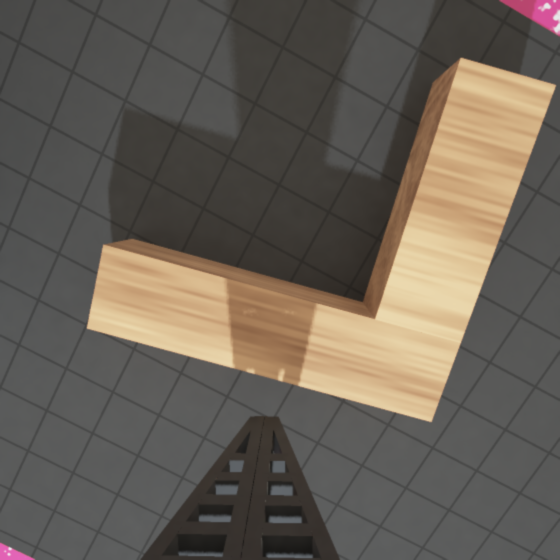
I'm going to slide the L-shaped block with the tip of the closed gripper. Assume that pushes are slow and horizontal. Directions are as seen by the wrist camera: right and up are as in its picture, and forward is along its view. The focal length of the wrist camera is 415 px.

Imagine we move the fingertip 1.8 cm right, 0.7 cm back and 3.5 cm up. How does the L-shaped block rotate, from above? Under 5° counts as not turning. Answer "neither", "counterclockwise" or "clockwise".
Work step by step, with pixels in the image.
The push goes from [264, 424] to [317, 325].
In the image, it goes mostly up.
The center of mass is at [340, 279].
The push's line passes through the center of mass.
Pushing up, through the center of mass, slides it with almost no turn.
Answer: neither
